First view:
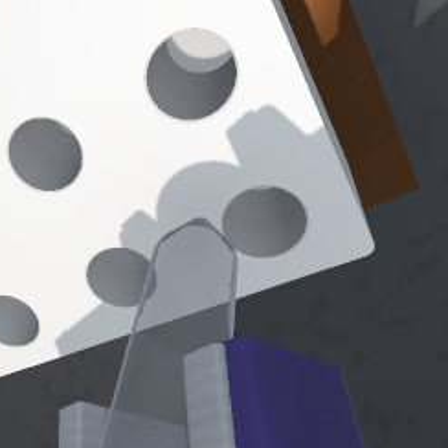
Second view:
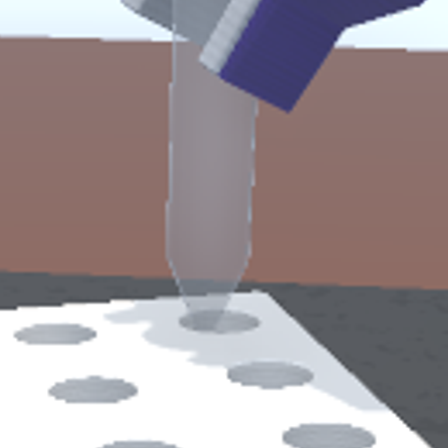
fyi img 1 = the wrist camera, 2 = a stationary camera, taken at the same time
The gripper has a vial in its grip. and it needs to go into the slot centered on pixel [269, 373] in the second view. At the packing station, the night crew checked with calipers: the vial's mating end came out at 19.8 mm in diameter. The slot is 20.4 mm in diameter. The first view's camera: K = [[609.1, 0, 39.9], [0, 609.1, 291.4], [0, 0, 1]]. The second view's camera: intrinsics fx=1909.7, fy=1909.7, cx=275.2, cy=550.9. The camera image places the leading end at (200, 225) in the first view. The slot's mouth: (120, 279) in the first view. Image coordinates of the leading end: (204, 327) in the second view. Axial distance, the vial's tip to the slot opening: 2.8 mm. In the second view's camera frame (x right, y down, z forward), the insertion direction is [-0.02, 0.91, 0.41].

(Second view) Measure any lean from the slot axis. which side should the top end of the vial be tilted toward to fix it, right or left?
left
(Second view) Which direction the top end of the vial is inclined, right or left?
It is inclined to the right.
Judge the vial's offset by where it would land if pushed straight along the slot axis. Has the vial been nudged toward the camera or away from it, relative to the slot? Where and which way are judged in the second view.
Away from it
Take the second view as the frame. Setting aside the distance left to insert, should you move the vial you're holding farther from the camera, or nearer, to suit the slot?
Nearer
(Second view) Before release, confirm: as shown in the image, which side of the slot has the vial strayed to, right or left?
Left
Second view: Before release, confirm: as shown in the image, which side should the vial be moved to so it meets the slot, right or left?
Right
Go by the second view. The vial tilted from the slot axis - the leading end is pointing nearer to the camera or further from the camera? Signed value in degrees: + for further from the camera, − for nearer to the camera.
1
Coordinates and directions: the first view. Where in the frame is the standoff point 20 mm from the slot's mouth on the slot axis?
(107, 319)
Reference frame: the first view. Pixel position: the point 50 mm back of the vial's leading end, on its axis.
(178, 351)
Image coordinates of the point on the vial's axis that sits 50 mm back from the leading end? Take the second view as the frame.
(212, 123)
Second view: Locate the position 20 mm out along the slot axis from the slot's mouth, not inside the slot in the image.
(271, 290)
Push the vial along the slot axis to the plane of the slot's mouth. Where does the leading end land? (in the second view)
(204, 338)
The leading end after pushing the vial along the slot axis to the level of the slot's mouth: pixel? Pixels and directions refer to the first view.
(200, 220)
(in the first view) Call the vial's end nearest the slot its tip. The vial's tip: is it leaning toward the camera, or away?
toward
